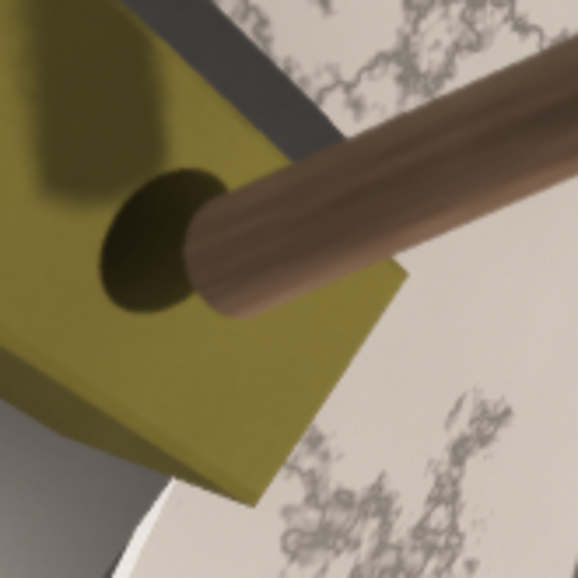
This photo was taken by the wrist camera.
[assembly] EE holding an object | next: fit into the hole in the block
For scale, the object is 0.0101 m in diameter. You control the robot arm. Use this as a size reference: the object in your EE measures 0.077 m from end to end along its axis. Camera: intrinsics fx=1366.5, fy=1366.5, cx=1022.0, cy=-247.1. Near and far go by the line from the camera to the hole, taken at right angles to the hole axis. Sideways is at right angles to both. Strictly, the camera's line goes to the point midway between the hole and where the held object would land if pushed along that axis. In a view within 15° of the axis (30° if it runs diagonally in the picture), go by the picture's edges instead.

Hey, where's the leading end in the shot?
x=236, y=255
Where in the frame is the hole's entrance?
x=169, y=239
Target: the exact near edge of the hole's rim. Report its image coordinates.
x=110, y=223
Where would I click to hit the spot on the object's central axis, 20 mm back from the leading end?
x=441, y=165
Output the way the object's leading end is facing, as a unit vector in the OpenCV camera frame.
[-0.90, 0.41, 0.15]
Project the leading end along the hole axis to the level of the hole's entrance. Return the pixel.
x=152, y=232
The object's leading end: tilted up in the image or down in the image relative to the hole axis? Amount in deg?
30° down
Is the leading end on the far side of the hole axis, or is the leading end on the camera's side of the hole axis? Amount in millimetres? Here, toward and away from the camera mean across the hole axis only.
1.9 mm to the camera's side
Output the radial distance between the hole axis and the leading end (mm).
1.9
